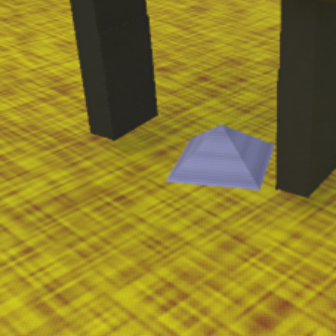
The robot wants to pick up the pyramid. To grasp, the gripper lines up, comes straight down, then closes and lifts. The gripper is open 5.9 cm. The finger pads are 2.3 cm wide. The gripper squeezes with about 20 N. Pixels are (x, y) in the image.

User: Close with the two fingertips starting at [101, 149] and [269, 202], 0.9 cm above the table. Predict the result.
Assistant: The fingers miss it, and close on air.
